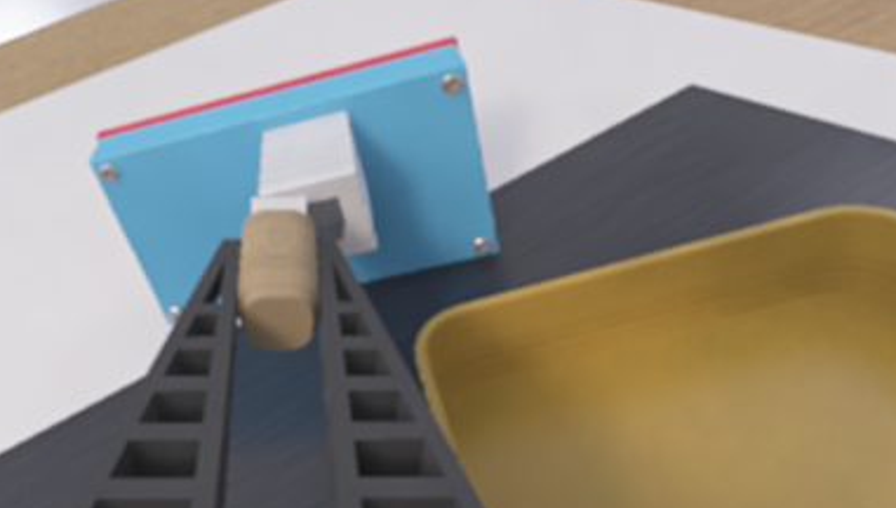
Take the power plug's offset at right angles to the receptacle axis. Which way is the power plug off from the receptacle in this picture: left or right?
left
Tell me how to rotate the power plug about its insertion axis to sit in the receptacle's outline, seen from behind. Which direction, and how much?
Counterclockwise, 16 degrees
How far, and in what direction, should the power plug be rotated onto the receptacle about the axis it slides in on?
16 degrees counterclockwise
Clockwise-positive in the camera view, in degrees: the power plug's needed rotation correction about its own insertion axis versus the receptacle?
-16°
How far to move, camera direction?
6.1 mm away from the camera.
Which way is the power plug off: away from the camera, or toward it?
toward
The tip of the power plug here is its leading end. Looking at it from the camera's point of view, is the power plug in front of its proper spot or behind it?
front
